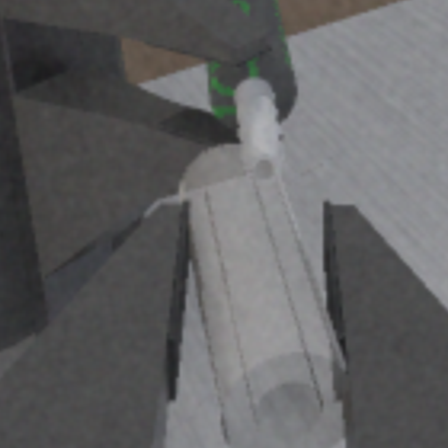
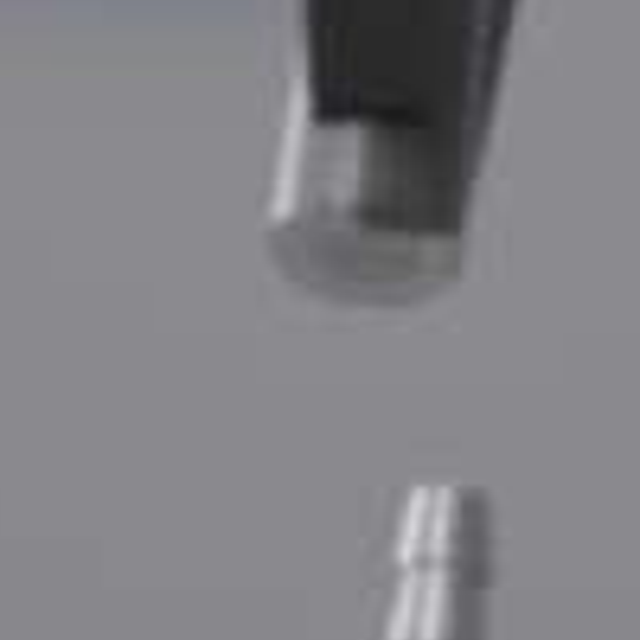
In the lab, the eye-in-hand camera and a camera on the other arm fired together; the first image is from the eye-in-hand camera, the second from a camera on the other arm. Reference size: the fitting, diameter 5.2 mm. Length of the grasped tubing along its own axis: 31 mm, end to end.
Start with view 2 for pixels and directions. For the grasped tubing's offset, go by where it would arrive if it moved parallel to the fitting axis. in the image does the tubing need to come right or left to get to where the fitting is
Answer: right
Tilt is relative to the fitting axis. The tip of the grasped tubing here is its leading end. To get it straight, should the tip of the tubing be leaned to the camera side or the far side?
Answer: Lean it 5° to the far side.
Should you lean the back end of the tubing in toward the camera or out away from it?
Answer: toward
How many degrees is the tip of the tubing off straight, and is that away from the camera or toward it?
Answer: 5°, toward the camera
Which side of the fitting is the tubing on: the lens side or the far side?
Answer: the lens side
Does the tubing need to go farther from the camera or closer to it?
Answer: Farther from the camera, by 3.7 mm.
